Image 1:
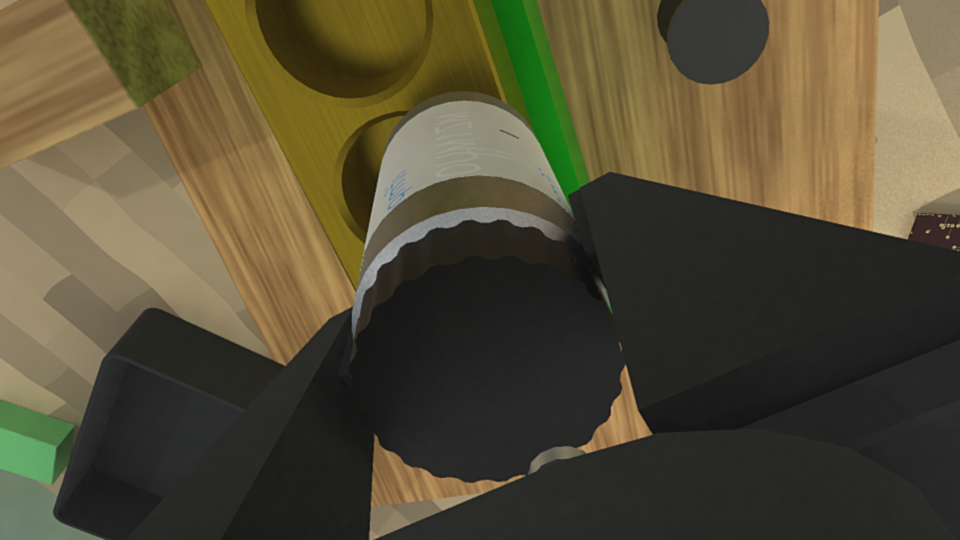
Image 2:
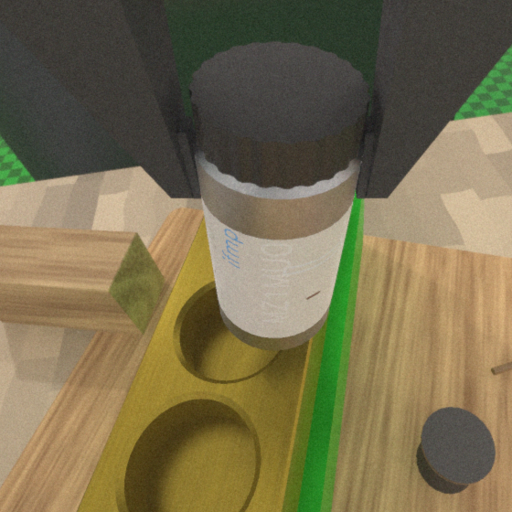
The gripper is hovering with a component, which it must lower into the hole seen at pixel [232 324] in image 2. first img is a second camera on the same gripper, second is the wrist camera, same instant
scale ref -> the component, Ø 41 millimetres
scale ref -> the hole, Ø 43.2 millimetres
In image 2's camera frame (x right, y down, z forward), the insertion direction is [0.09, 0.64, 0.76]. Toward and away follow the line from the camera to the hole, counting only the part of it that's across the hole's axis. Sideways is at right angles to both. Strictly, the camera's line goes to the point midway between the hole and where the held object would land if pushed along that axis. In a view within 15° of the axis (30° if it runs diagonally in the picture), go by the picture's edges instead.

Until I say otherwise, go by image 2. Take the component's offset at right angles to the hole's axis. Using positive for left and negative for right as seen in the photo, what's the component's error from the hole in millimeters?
-18.2 mm
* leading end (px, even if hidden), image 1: [462, 170]
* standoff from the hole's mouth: 11.1 mm
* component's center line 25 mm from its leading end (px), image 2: [275, 263]
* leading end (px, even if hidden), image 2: [274, 301]
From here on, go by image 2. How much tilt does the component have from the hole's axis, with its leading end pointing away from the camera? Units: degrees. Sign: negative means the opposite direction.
+3.3
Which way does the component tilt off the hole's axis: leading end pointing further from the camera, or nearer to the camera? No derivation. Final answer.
further
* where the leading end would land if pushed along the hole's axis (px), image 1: [466, 154]
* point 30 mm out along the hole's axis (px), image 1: [397, 243]
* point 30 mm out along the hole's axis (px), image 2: [214, 283]
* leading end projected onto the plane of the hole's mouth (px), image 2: [278, 315]
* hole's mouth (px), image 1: [415, 192]
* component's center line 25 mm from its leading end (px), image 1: [466, 205]
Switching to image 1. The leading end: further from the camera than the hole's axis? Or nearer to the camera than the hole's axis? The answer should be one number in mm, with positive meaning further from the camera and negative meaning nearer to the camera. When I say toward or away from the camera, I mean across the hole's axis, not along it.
-15.5
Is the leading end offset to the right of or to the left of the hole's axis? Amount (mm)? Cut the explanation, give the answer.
10.3 mm right
